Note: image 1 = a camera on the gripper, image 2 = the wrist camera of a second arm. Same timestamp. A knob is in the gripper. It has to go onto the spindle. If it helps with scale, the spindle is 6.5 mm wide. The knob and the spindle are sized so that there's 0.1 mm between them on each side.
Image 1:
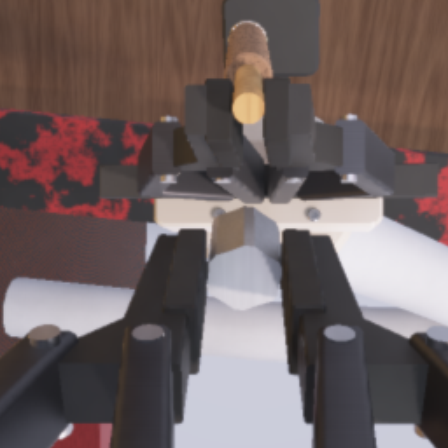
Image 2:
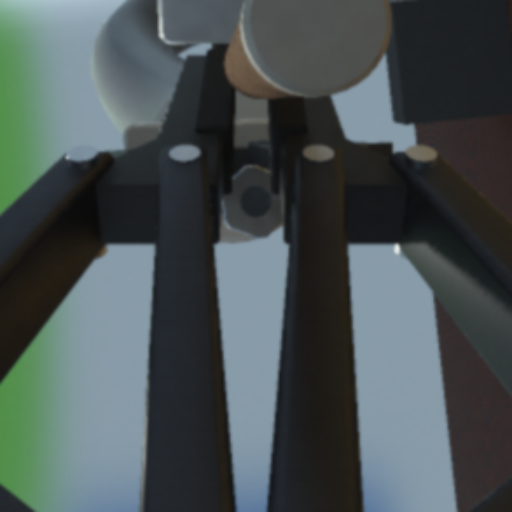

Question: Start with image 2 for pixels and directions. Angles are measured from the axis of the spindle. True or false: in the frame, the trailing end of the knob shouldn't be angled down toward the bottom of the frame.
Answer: True

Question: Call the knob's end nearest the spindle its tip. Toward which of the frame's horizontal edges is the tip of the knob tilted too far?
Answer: Toward the top edge

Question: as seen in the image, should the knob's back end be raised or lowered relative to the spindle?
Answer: it should be raised.

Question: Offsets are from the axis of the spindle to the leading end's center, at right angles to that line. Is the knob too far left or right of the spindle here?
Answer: right

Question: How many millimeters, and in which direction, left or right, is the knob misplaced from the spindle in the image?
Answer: 1.7 mm, right

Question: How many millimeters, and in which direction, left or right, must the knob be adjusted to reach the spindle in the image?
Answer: 1.7 mm, left

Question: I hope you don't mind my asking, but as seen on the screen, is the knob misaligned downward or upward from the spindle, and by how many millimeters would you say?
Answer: Downward, 28.0 mm

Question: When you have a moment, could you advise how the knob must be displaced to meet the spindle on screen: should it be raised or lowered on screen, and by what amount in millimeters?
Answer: Raised, 28.0 mm
